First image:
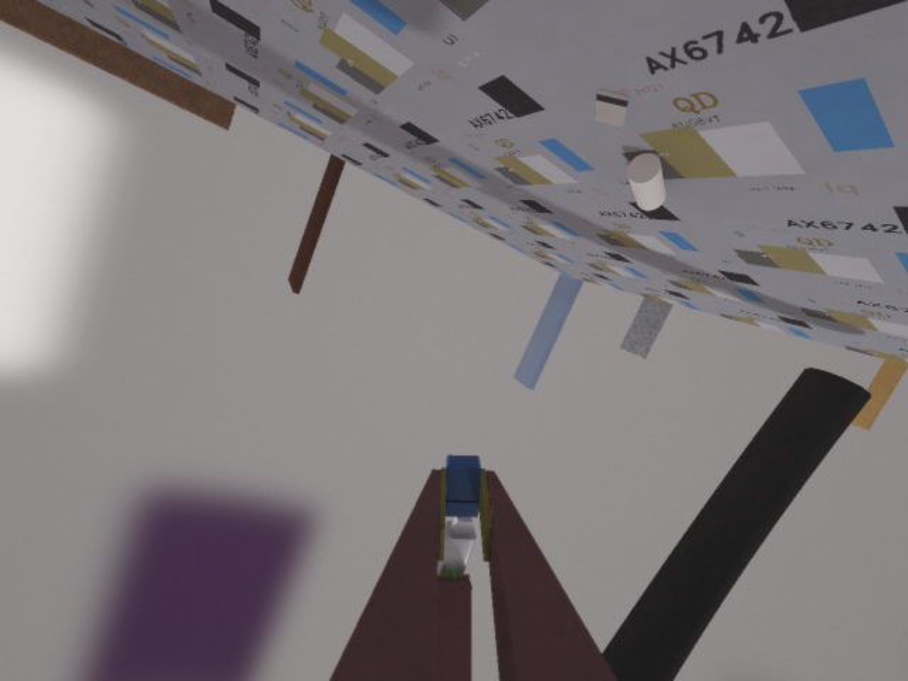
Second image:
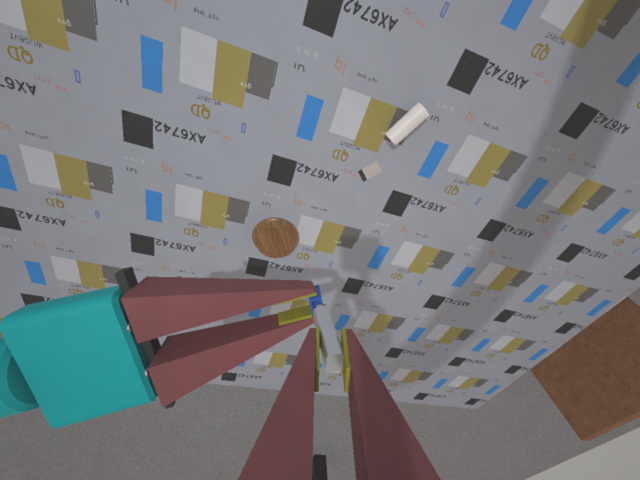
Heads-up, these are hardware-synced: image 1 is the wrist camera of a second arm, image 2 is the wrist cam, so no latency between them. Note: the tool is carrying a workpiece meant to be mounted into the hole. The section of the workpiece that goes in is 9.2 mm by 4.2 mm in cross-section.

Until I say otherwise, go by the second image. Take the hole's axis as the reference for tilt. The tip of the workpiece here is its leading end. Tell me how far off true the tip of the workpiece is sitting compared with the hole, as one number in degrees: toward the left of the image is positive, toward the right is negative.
6°
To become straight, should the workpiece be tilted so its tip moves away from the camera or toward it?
It should be tilted so its tip moves away from the camera.
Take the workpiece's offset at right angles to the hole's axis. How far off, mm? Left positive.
-1.3 mm
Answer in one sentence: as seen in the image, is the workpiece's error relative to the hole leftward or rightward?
Its error is rightward.
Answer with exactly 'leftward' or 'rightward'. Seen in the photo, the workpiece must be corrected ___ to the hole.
leftward
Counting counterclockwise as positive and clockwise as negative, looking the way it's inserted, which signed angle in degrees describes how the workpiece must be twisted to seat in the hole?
9°
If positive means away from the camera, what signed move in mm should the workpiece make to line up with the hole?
+1.8 mm
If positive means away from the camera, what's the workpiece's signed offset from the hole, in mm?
-1.8 mm
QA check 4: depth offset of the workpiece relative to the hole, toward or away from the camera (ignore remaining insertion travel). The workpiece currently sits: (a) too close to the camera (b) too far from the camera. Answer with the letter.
a
